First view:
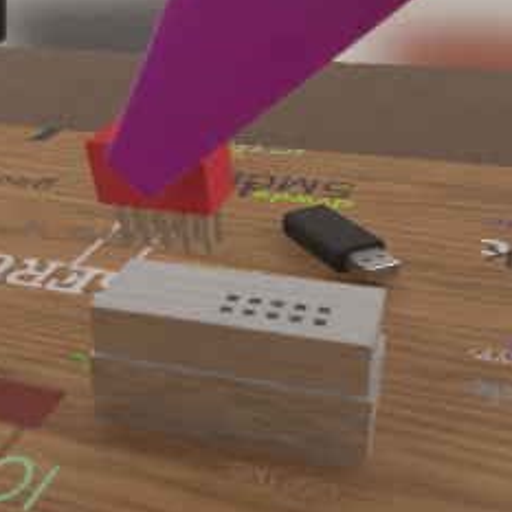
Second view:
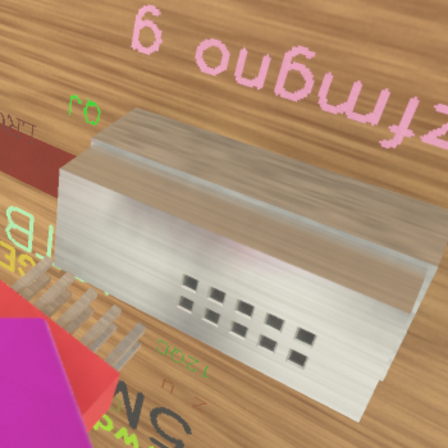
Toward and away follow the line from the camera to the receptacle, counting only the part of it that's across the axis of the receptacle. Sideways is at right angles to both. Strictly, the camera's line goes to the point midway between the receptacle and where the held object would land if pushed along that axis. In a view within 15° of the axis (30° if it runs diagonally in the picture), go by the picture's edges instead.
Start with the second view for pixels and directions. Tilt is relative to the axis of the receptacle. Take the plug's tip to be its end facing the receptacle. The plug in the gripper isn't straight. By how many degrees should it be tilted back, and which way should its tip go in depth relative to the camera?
8.6°, tip away from the camera
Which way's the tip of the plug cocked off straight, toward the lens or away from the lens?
Toward
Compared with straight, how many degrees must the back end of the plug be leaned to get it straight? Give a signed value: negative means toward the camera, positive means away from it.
-8.6°
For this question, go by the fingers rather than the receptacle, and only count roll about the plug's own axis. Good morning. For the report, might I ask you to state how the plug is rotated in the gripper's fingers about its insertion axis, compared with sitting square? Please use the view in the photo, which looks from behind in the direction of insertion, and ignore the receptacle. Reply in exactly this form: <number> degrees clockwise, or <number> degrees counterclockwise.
8.9 degrees clockwise
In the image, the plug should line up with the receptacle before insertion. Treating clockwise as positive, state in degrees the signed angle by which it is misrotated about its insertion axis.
+8.6°
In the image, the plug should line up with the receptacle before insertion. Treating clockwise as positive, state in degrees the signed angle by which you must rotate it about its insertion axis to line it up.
-8.6°
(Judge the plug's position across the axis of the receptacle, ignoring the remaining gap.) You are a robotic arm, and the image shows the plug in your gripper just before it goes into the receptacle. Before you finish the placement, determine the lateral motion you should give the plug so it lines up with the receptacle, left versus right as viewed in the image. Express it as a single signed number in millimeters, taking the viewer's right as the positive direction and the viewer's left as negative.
+21 mm
